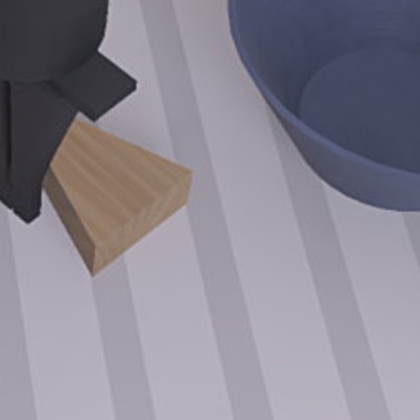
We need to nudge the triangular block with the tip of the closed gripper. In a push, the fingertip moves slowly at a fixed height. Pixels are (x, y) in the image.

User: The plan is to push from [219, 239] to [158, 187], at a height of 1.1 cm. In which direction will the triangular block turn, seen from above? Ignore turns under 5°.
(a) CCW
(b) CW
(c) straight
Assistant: a
